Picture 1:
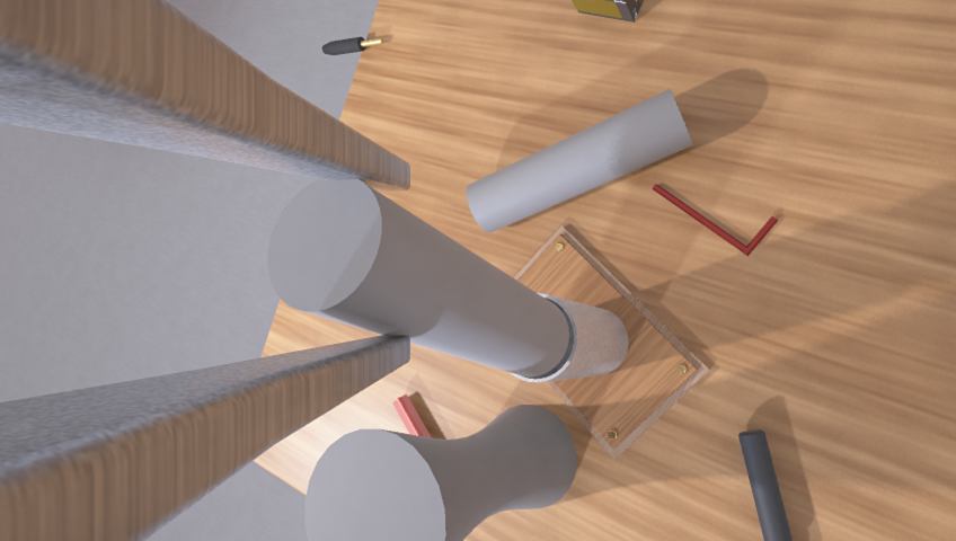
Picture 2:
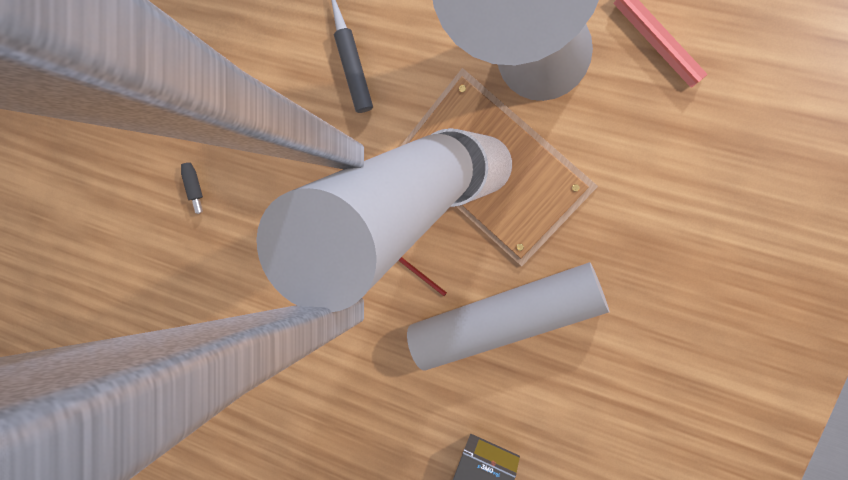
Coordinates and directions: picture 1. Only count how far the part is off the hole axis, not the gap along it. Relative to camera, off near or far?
Near
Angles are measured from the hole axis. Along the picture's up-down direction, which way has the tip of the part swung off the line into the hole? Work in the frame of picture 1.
Downward
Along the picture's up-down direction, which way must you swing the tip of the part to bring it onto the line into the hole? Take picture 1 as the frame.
Upward
